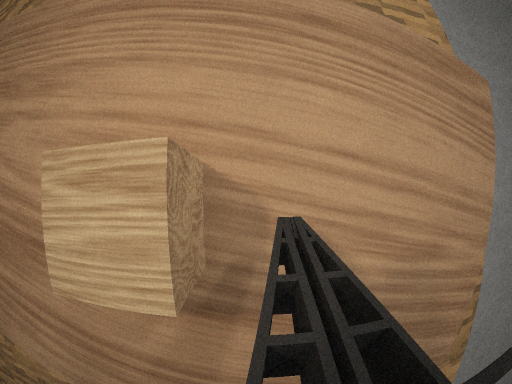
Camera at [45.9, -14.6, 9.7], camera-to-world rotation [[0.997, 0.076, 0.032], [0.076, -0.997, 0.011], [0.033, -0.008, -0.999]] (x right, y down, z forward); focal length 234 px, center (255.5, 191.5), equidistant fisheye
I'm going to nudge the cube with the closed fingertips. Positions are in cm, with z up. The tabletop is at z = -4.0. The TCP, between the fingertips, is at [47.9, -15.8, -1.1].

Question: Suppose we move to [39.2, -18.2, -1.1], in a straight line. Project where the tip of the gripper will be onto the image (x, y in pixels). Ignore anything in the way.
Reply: [117, 252]

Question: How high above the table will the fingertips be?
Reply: 2.9 cm

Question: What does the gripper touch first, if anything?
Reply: The cube

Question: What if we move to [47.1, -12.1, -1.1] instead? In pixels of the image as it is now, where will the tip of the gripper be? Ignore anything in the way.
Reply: [276, 144]

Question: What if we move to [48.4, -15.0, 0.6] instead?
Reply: [308, 208]
